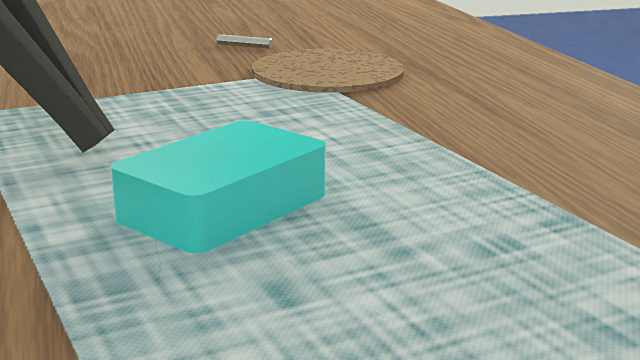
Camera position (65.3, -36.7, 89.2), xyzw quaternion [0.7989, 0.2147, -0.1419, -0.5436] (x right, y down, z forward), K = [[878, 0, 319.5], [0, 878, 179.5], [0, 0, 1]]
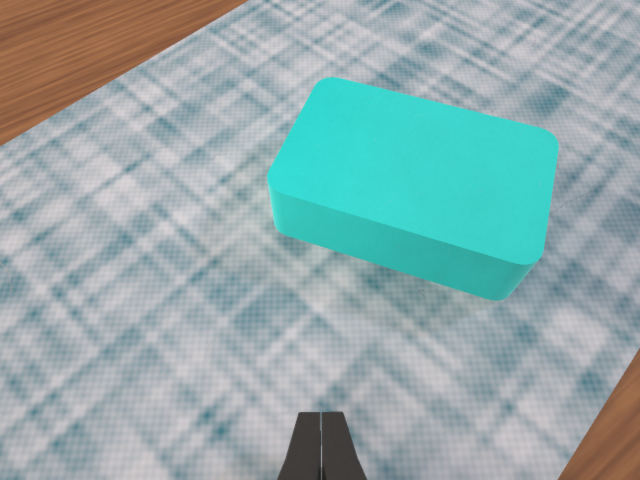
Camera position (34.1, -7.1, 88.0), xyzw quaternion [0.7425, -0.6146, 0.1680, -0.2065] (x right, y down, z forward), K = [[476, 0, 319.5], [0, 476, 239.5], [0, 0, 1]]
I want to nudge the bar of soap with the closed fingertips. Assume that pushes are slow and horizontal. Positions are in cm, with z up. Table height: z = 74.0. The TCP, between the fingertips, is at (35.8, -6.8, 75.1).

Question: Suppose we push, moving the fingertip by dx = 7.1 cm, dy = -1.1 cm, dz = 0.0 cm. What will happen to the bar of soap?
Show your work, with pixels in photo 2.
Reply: The push goes from (321, 441) to (395, 218).
In photo 2, it goes mostly up.
The center of mass is at (409, 182).
The push's line passes through the center of mass.
Pushing up, through the center of mass, slides it with almost no turn.
Answer: It slides along with almost no turn.
